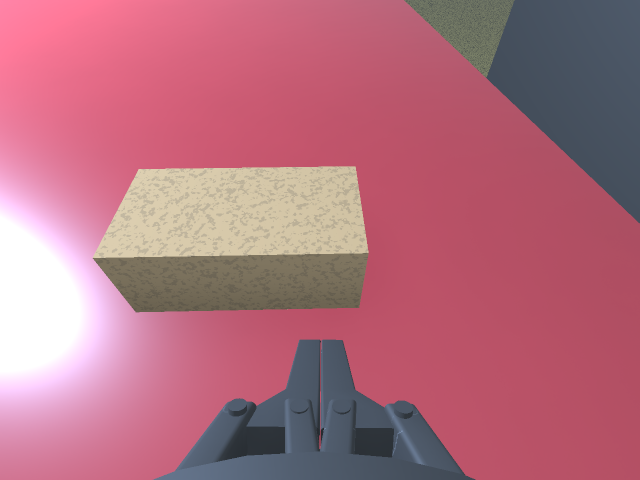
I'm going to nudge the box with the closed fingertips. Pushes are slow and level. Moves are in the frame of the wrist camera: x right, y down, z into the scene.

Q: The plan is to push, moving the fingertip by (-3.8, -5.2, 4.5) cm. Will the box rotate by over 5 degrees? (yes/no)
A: no

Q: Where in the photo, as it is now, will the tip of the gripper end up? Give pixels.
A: (241, 220)
